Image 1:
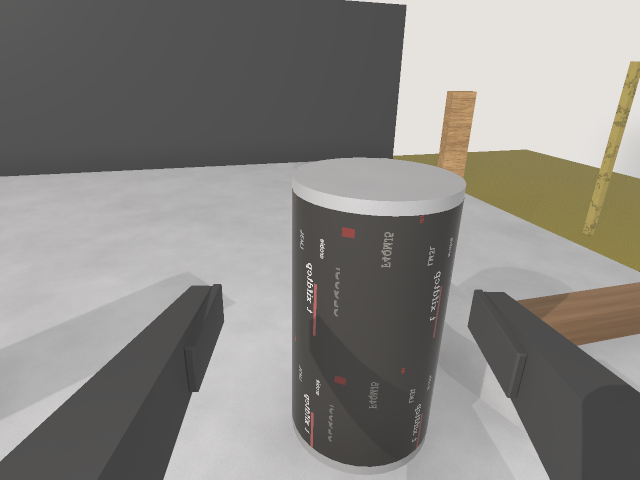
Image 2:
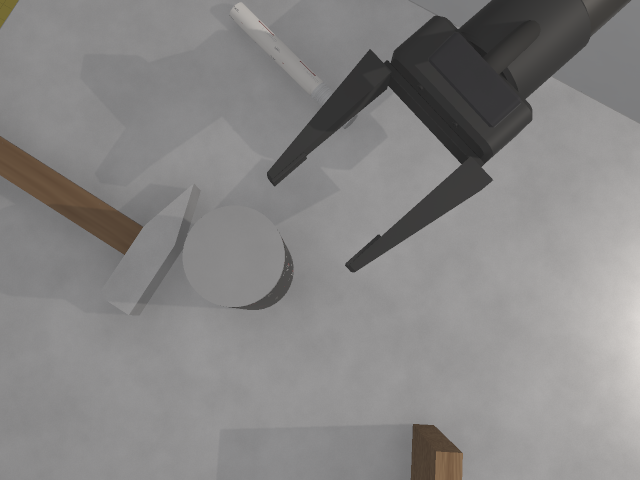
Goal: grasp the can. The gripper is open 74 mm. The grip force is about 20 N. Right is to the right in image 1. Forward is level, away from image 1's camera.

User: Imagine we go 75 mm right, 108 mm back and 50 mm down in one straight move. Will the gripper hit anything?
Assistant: No.
